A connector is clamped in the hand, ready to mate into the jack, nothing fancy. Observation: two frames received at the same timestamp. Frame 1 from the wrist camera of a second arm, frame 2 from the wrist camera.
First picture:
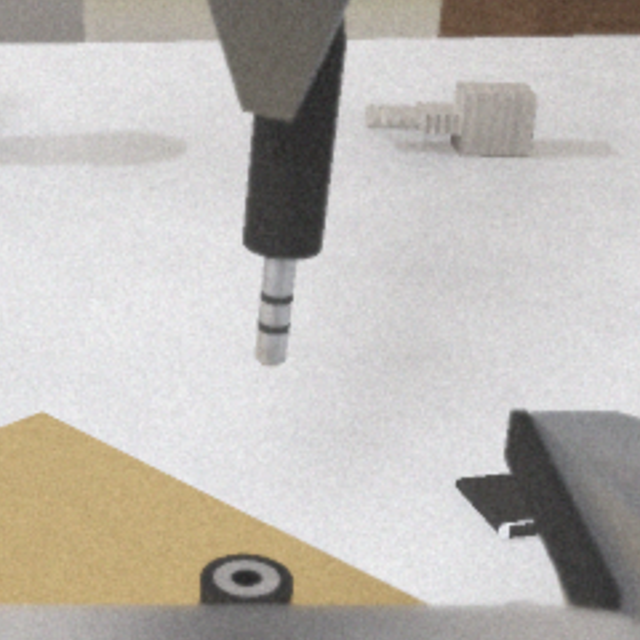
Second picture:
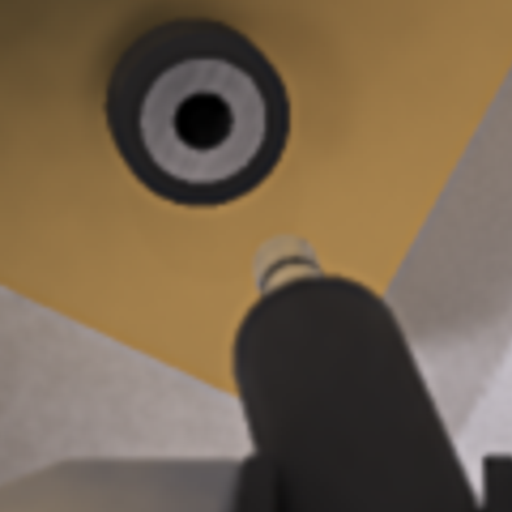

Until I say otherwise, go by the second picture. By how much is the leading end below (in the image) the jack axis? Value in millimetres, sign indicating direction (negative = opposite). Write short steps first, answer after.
Leading end at [284, 262], jack at [203, 120]
Gap along the axis ≈ 28.4 mm
Pushed straight in, it lands at [203, 144]
Its miss has a component of 23.7 px toward the bottom of the picture
Scale that way ≈ 15.58 px/mm
Offset = 23.7 / 15.58 = 1.5 mm
Answer: 1.5

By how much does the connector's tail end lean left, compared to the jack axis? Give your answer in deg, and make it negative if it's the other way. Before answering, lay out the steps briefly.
Leading end at [284, 262]
30 mm back along its center line: [365, 488]
If it were straight, that would be at [409, 446]
The difference has a component of 42.8 px left
At about 22.69 px/mm, that's 42.8 / 22.69 = 1.9 mm
Its tail end leans asin(1.9 / 30) = 4° that way, so its leading end points right
Answer: 4

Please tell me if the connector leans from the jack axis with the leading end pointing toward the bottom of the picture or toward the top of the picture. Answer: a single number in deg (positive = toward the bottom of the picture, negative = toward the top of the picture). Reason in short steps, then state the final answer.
Leading end at [284, 262]
30 mm back along its center line: [365, 488]
If it were straight, that would be at [409, 446]
The difference has a component of 39.8 px toward the bottom of the picture
At about 21.78 px/mm, that's 39.8 / 21.78 = 1.8 mm
Its tail end leans asin(1.8 / 30) = 3° that way, so its leading end points toward the top of the picture
Answer: -3
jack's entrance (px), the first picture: [246, 578]
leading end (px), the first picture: [269, 361]
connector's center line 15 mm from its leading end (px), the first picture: [283, 235]
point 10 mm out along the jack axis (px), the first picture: [249, 505]
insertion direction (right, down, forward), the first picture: [-0.01, 0.90, 0.43]
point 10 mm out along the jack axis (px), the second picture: [228, 156]
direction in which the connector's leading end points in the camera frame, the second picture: [-0.15, -0.39, 0.91]
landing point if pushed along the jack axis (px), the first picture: [258, 580]

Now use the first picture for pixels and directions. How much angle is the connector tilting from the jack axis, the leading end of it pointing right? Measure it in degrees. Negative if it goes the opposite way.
-3

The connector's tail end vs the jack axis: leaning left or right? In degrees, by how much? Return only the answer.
3° right

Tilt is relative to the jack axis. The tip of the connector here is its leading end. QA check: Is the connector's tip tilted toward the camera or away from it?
The tip is tilted 4° away from the camera.

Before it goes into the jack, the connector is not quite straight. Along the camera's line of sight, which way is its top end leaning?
Toward the camera
